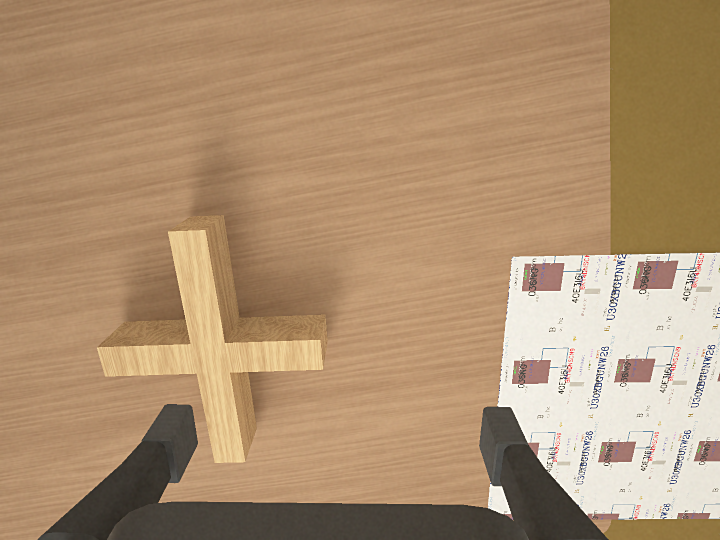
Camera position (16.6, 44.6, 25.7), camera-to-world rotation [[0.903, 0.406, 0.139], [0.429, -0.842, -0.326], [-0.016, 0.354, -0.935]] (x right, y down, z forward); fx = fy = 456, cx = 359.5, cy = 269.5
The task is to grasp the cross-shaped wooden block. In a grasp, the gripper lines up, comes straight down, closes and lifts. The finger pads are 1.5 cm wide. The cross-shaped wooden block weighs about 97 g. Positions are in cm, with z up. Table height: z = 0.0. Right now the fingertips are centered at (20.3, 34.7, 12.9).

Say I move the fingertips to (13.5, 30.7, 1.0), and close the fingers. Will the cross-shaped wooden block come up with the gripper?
Yes.

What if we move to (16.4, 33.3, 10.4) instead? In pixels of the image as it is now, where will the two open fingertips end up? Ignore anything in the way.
(113, 372) and (361, 374)

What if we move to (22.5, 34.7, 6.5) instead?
(287, 351) and (490, 352)
